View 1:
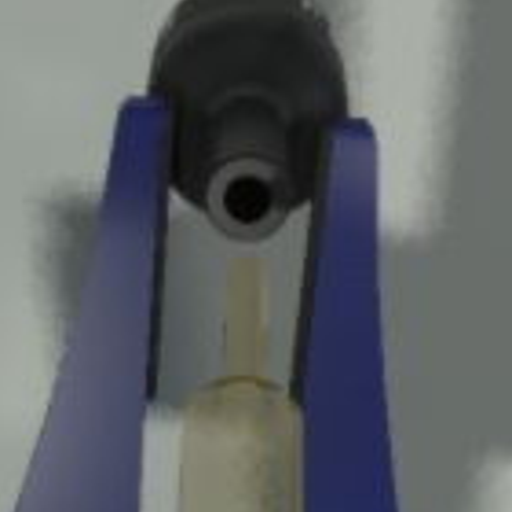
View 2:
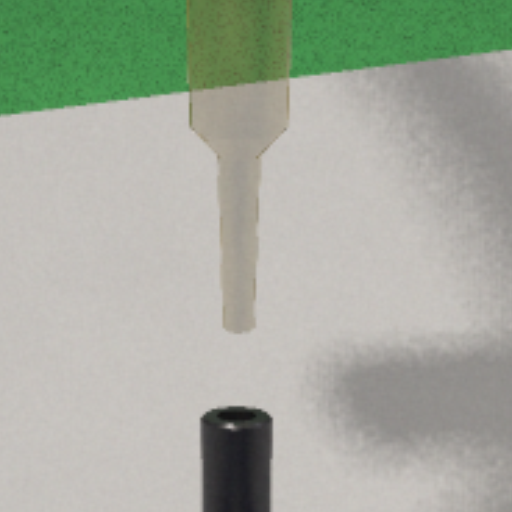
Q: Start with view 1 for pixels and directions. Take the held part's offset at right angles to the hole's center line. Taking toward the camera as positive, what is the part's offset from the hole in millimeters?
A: -3.0 mm

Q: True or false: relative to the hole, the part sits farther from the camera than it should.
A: True

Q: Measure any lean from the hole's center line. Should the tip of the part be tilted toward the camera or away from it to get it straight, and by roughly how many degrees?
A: Away from the camera, 13°

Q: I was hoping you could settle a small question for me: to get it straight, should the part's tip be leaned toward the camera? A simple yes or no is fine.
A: No

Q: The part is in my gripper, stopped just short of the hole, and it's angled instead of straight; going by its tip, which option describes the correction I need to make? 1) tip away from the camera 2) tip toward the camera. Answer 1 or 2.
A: 1
